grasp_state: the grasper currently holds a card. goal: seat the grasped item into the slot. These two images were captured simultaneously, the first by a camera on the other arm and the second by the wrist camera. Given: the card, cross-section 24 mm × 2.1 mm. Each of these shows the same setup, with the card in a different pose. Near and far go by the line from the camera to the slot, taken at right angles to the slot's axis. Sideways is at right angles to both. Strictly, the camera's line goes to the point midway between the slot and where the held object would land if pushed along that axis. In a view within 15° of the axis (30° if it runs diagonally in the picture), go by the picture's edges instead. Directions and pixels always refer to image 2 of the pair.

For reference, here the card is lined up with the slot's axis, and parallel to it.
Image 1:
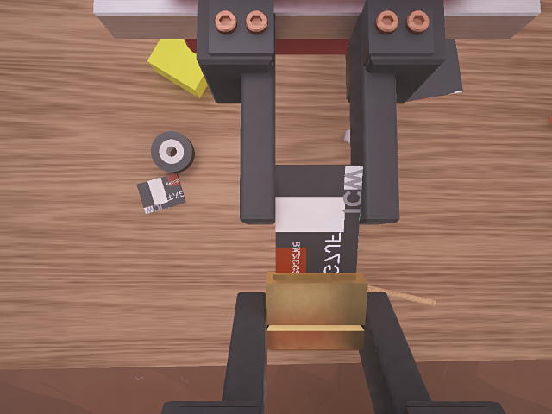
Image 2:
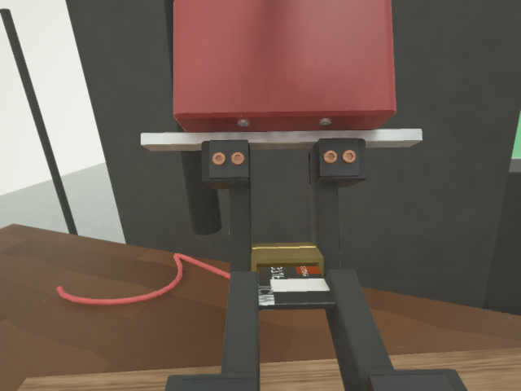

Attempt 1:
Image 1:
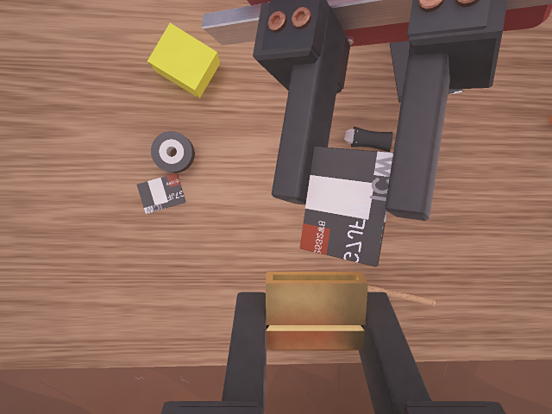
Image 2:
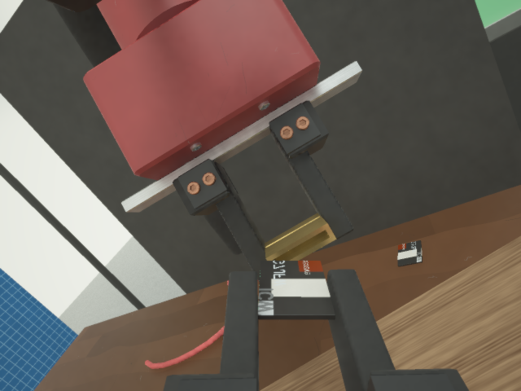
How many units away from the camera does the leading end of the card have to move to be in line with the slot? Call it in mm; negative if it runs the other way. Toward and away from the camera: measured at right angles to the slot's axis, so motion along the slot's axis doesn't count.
-1.8

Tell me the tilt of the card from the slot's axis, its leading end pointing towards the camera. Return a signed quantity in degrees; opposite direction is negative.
10

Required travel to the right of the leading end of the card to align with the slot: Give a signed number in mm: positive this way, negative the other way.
6.1
